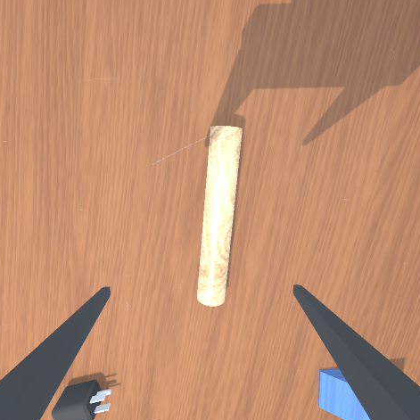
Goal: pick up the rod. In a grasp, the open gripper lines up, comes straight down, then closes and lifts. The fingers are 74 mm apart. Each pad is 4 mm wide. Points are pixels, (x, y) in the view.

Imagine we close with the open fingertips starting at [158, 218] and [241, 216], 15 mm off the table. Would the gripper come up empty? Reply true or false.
false
